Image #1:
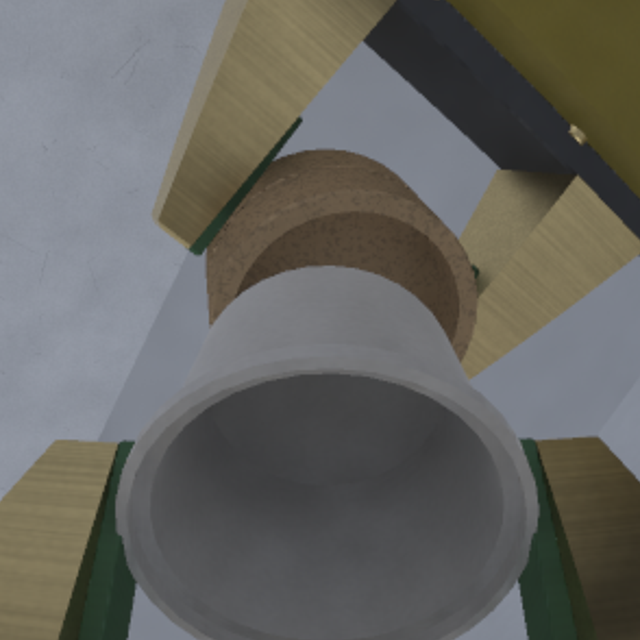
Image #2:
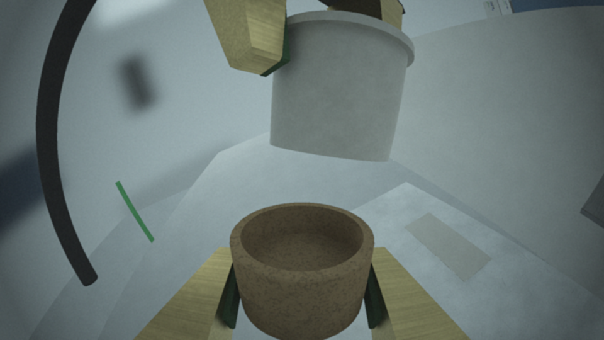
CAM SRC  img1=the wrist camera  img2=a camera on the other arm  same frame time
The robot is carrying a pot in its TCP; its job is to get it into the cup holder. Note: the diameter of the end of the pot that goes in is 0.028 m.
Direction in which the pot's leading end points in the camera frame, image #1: [0.01, -0.26, 0.97]
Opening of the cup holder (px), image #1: (348, 322)
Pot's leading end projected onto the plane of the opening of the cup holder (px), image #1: (300, 308)
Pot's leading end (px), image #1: (326, 385)
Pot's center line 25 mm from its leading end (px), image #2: (341, 48)
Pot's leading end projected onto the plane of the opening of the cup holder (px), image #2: (326, 226)

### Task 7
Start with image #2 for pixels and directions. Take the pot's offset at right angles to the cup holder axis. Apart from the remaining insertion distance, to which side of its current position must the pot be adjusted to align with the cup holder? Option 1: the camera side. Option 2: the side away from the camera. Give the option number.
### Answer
1

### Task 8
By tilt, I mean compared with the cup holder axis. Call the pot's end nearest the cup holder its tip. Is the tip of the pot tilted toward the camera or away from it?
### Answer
toward

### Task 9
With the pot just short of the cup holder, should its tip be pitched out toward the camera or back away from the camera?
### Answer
Back away from the camera
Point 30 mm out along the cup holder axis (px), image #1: (404, 448)
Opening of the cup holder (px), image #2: (302, 231)
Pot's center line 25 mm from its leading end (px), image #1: (327, 535)
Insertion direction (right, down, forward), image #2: [0.00, 0.96, 0.28]
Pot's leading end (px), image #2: (329, 150)

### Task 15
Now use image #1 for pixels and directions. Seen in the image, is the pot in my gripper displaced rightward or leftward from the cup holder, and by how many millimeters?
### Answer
Leftward, 5.2 mm

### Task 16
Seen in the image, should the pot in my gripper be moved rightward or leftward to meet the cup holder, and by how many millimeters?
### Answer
Rightward, 5.2 mm
